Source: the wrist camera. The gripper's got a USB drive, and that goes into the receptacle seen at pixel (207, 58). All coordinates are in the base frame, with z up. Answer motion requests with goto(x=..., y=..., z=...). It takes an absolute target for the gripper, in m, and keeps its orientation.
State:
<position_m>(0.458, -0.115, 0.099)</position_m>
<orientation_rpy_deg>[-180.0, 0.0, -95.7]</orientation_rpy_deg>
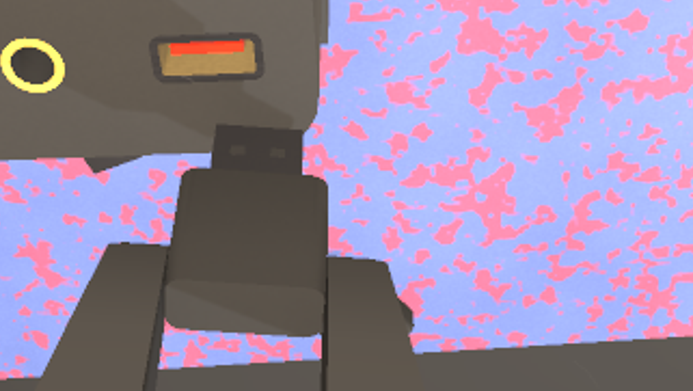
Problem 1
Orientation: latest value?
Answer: [-180.0, 0.0, -95.7]
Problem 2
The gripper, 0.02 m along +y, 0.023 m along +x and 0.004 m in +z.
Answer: goto(x=0.481, y=-0.095, z=0.103)
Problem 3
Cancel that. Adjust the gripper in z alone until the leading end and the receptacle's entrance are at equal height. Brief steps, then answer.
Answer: Now at (0.458, -0.115, 0.099)
Move by (0.000, 0.000, -0.002)
x: 0.458 + 0.000 = 0.458
y: -0.115 + 0.000 = -0.115
z: 0.099 - 0.002 = 0.097
Final answer: goto(x=0.458, y=-0.115, z=0.097)
